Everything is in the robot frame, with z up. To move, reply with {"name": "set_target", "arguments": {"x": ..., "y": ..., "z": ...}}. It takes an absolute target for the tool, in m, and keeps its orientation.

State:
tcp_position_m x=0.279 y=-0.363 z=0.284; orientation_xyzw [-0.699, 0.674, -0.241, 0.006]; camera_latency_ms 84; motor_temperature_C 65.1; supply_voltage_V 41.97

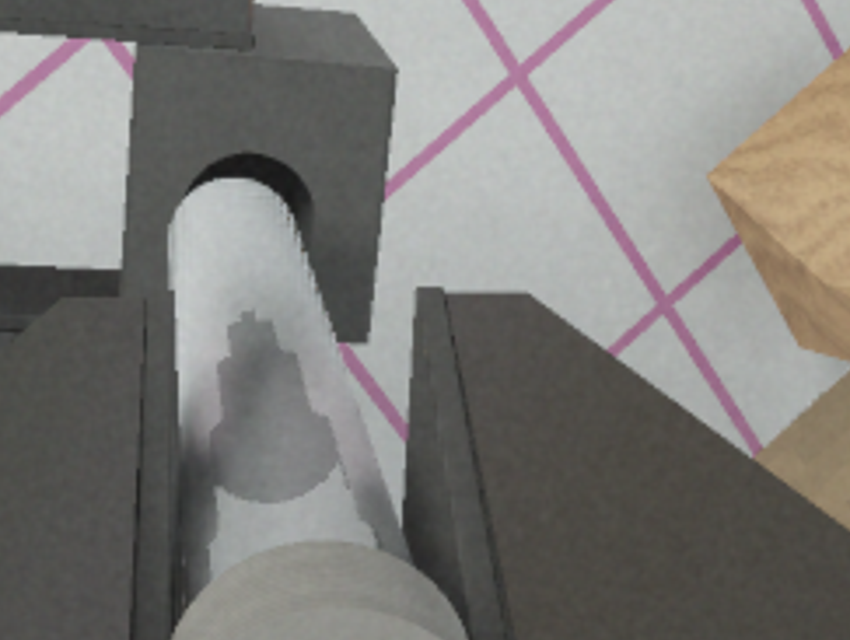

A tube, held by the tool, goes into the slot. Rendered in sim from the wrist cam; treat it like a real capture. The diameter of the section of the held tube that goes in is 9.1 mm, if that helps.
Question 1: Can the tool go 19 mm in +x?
{"name": "set_target", "arguments": {"x": 0.298, "y": -0.363, "z": 0.284}}
